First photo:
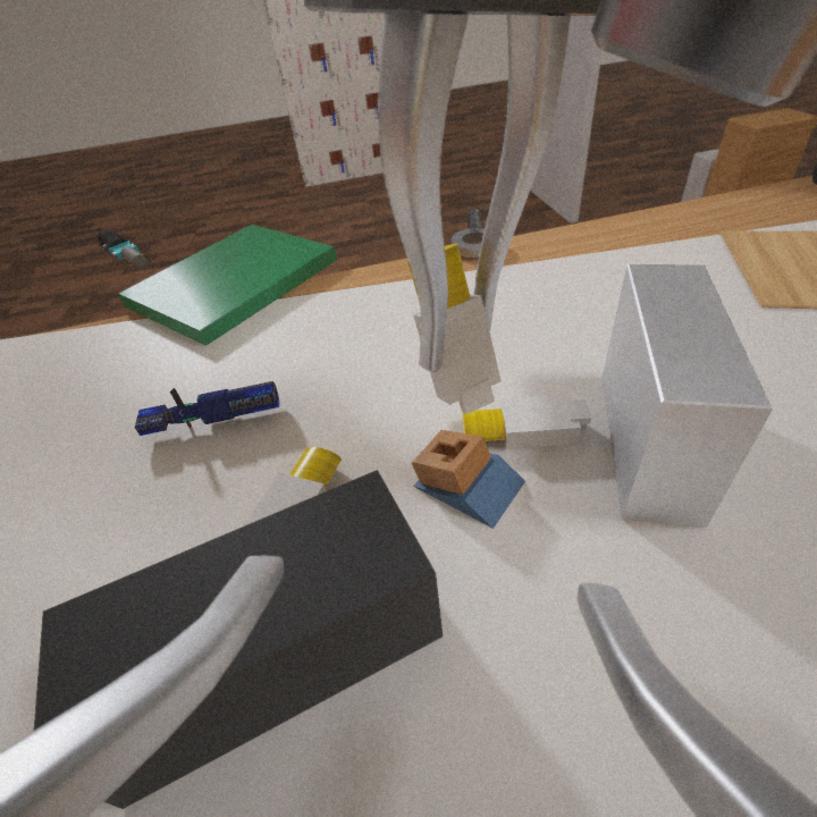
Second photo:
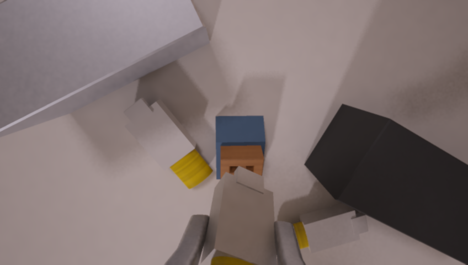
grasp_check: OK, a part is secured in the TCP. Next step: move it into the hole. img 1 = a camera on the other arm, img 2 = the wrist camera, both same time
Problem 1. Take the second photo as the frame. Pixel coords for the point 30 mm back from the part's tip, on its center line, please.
(239, 254)
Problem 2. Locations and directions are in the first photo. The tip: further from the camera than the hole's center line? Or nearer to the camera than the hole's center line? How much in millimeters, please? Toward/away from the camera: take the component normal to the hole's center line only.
Nearer, 12.1 mm
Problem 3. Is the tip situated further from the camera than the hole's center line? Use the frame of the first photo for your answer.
No
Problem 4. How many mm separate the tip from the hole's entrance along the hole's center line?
22.0 mm
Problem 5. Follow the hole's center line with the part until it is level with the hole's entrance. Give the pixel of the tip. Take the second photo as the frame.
(239, 145)
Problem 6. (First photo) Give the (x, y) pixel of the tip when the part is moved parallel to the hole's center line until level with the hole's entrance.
(490, 454)
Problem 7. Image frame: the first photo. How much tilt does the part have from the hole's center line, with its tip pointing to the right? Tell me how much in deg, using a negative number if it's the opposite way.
-5
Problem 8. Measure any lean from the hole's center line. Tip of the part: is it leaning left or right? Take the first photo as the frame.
Left.
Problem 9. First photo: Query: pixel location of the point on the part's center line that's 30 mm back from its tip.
(449, 317)
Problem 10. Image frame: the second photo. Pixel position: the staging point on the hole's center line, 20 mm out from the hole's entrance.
(245, 208)
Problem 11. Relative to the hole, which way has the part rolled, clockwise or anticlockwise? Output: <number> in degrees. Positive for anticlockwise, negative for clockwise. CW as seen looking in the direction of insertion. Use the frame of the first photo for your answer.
-26
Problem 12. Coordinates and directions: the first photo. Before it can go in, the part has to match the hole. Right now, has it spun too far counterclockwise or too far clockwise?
clockwise
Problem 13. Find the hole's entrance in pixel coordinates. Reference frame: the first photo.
(446, 449)
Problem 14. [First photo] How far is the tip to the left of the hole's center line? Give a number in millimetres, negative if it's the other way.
-14.1
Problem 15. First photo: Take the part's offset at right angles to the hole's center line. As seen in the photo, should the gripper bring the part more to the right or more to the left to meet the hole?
It should bring it more to the left.
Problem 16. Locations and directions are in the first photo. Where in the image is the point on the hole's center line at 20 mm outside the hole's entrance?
(429, 406)
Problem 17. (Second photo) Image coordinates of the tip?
(244, 179)
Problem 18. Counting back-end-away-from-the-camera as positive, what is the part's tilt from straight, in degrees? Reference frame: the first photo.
7 degrees
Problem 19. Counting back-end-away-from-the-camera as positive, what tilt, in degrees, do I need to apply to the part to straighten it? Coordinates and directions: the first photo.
-7 degrees
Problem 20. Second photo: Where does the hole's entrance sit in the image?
(241, 175)
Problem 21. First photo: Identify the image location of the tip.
(472, 403)
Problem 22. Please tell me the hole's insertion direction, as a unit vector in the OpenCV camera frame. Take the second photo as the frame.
[-0.06, -0.55, 0.83]
